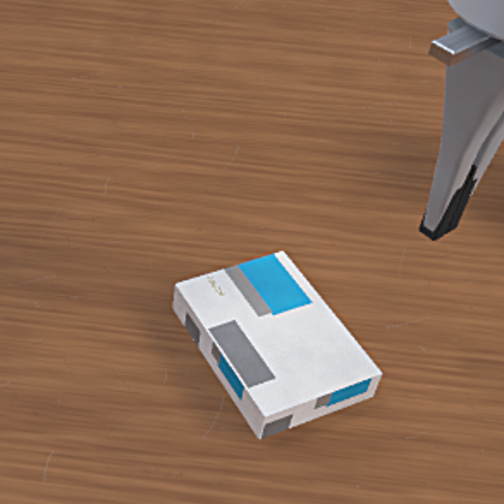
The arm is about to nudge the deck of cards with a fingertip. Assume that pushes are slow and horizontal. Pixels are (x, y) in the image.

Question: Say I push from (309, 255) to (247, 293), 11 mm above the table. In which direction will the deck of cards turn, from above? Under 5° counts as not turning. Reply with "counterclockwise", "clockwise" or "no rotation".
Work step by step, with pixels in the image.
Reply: In the image, it goes mostly left.
The center of mass is at (271, 339).
The push's line passes above the center of mass.
Pushing left, above the center of mass, turns it counterclockwise.
Answer: counterclockwise
